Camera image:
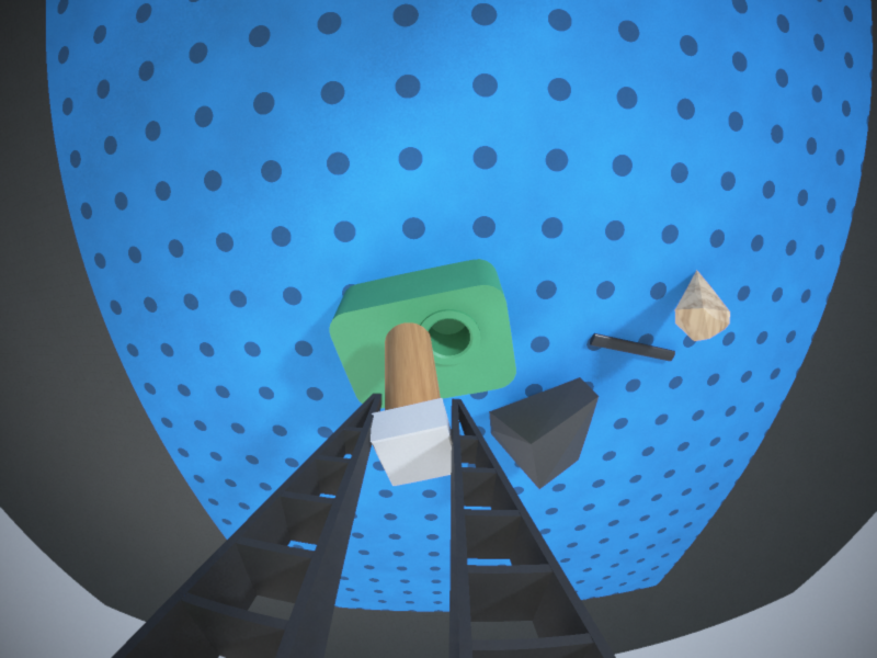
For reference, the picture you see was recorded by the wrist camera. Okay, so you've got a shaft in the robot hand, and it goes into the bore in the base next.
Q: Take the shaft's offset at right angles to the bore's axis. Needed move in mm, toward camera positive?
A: -4.5 mm
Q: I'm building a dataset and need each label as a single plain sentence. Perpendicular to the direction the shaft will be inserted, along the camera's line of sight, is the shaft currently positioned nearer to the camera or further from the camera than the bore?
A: It is positioned nearer to the camera.
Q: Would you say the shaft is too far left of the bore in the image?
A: Yes
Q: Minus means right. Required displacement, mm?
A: -18.7 mm
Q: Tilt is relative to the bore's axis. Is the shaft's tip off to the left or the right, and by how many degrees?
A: The left, 6.1°
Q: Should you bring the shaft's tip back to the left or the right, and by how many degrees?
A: The right, 6.1°
